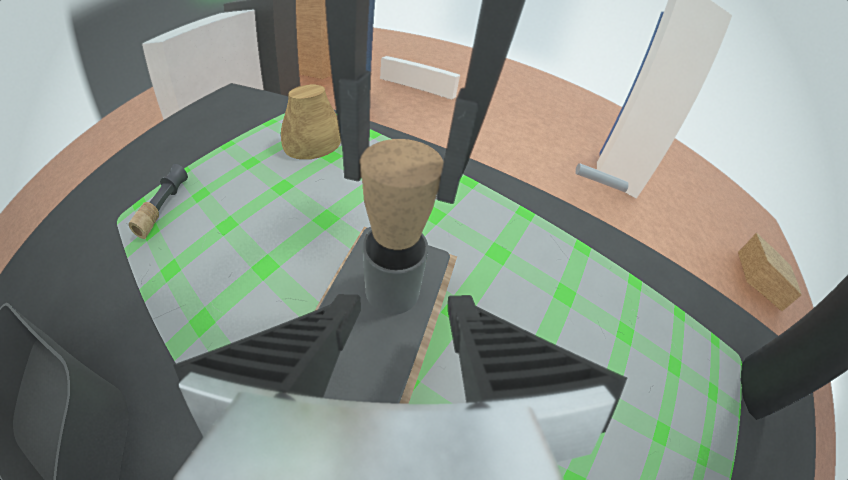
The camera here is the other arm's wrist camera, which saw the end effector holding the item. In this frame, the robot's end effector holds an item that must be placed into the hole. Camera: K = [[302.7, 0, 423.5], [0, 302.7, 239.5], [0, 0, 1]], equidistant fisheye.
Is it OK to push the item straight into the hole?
Yes. It's lined up and straight, so guide it straight in.
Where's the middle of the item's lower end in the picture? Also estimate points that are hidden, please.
[396, 230]
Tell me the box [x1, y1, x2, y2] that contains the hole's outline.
[365, 223, 425, 270]
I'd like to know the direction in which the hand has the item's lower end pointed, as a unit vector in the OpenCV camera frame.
[-0.12, 0.64, 0.76]
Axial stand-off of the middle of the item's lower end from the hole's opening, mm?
9.4 mm
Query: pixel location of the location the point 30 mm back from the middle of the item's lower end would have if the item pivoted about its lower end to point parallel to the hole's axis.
[401, 169]
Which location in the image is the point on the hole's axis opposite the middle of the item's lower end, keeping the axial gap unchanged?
[396, 230]
